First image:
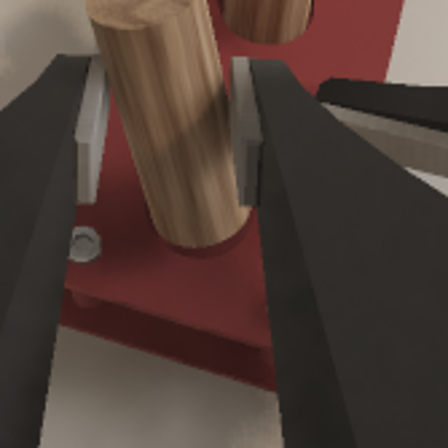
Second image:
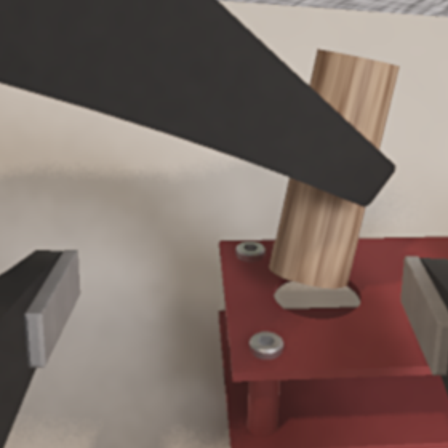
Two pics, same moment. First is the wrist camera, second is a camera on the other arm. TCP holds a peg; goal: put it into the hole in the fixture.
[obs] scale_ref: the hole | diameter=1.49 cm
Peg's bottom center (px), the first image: (201, 208)
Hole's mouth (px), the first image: (200, 207)
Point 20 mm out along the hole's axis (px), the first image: (206, 135)
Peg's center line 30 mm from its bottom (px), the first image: (154, 34)
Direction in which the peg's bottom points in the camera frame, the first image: [0.19, 0.75, 0.63]
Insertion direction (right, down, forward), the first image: [-0.02, 0.55, 0.83]
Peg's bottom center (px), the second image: (308, 275)
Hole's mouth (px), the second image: (317, 293)
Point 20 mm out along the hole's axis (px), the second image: (326, 188)
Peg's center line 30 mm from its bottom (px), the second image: (349, 96)
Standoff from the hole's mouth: 4.2 mm
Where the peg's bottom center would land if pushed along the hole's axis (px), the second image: (306, 296)
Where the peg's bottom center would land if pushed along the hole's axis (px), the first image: (200, 221)

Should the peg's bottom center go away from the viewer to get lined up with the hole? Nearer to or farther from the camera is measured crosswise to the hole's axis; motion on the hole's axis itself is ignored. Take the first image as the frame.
Yes

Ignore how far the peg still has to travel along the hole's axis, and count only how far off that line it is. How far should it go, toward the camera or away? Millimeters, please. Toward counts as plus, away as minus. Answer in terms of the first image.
-2.1 mm

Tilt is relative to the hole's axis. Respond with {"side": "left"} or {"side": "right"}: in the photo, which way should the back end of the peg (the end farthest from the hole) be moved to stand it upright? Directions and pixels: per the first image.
{"side": "right"}

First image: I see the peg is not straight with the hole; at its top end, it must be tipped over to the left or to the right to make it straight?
It must be tipped to the right.

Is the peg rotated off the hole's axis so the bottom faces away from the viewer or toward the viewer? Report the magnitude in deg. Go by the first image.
Toward, 15°

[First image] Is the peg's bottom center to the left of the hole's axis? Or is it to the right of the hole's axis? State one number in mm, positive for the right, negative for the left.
0.2

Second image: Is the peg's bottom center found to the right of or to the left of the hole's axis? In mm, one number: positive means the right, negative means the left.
-1.8

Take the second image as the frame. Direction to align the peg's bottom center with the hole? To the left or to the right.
Right
